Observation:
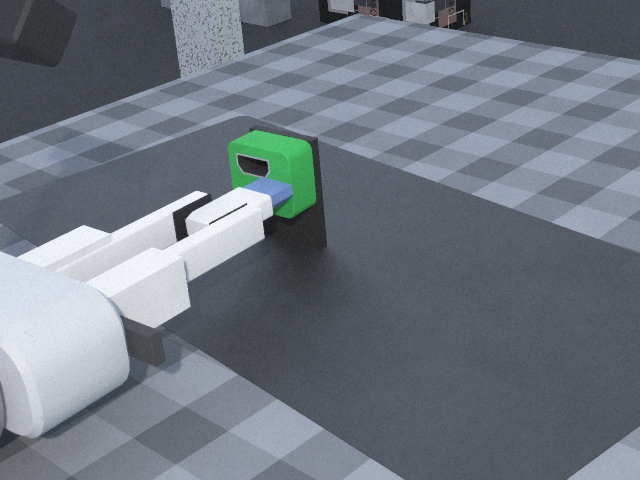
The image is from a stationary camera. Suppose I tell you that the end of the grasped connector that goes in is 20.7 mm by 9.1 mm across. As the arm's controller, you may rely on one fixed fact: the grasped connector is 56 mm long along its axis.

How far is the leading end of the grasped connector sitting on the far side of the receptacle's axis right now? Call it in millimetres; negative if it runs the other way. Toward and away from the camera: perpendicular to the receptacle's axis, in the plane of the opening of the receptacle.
-9.3
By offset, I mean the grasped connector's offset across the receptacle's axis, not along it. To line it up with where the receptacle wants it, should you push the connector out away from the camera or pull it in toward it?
Push out
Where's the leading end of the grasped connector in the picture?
[278, 188]
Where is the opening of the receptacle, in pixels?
[253, 166]
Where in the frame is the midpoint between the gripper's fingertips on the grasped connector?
[230, 213]
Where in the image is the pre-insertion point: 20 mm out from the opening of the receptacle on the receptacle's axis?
[227, 180]
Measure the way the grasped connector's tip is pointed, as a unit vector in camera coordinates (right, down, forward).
[0.65, -0.40, 0.65]
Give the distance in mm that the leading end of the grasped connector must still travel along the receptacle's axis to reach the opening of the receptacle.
0.7 mm
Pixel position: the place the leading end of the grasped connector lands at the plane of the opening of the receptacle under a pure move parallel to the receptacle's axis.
[279, 188]
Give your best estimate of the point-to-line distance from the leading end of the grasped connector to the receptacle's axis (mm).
18.9 mm
